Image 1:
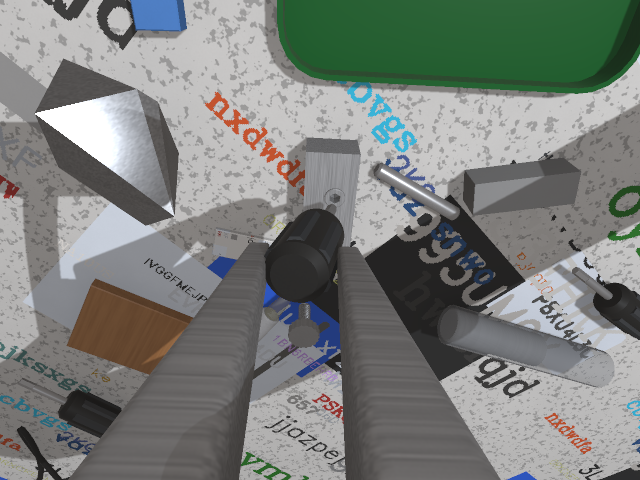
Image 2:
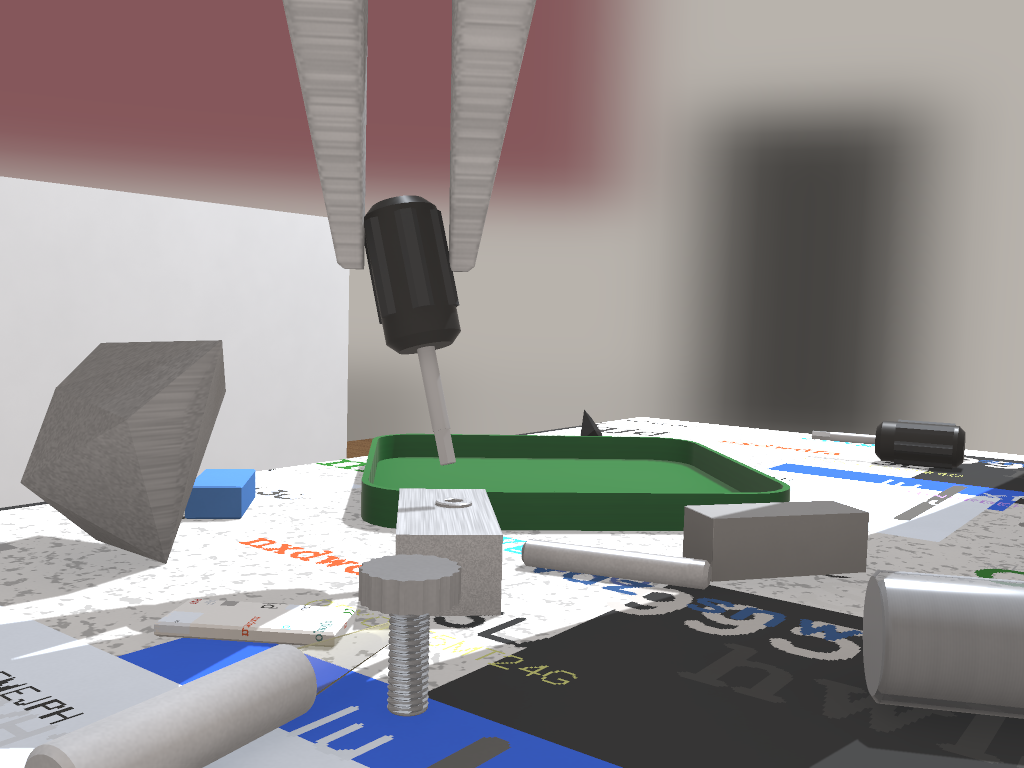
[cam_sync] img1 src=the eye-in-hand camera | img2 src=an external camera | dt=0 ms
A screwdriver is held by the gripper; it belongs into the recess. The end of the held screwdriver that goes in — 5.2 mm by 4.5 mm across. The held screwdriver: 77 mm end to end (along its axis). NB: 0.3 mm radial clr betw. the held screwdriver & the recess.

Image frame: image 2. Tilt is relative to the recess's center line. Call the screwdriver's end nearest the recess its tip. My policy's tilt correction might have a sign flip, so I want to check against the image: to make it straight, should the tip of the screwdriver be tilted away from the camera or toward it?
The tip should be tilted away from the camera.

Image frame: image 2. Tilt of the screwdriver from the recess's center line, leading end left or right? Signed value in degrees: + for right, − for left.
12

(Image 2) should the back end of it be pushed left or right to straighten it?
right
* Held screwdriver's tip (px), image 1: [332, 208]
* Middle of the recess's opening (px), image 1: [334, 198]
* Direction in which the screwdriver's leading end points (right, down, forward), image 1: [0.18, -0.35, 0.92]
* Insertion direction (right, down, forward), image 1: [-0.01, -0.54, 0.84]
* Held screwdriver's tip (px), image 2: [448, 464]
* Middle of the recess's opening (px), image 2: [453, 500]
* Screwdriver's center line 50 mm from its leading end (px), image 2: [415, 295]
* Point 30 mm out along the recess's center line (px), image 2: [456, 396]
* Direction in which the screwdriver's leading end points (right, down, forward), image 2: [0.20, 0.98, -0.09]
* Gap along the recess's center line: 10 mm
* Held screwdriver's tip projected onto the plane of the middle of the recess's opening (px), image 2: [447, 500]
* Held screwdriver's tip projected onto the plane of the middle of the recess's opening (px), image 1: [331, 198]
